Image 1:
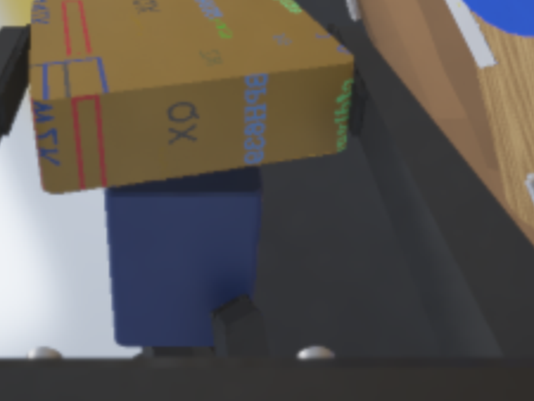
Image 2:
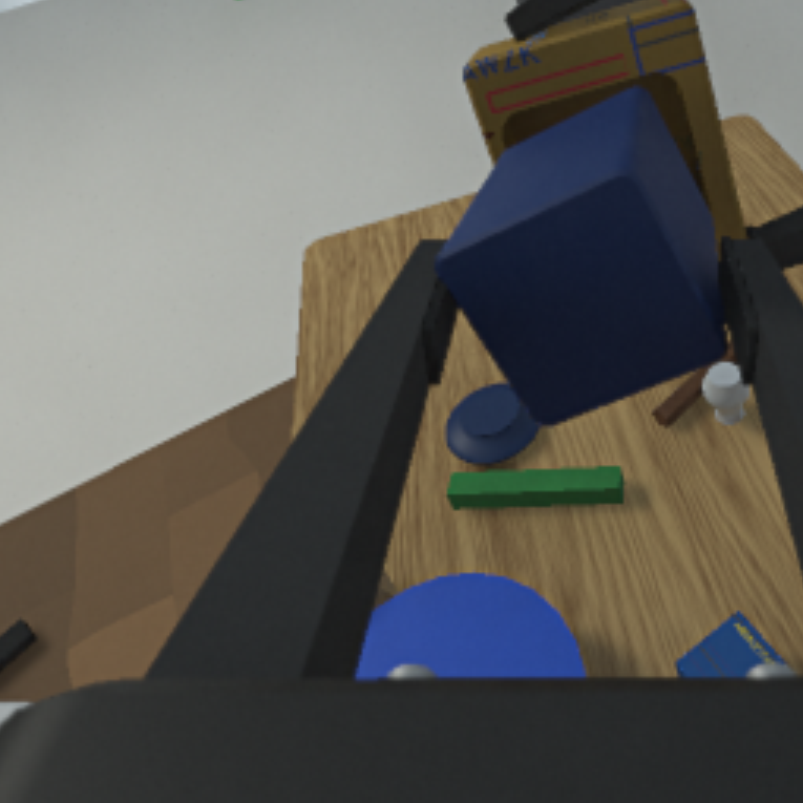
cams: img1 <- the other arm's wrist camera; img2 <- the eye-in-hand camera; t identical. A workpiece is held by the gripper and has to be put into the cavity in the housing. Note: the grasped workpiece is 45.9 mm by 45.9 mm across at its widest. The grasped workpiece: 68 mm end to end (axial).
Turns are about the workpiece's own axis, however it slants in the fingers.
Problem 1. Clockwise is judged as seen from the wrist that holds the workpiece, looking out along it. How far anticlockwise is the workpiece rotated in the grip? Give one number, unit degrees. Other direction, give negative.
28
